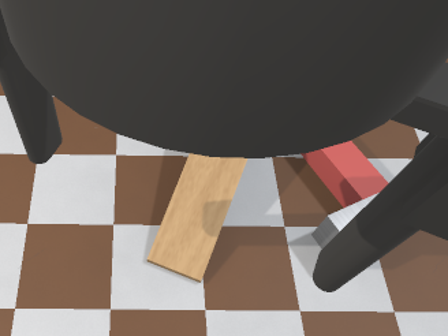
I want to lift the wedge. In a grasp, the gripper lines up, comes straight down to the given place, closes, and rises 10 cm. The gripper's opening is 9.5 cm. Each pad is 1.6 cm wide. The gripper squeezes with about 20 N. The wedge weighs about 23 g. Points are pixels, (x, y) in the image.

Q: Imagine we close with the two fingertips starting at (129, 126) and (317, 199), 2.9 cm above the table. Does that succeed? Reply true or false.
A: false
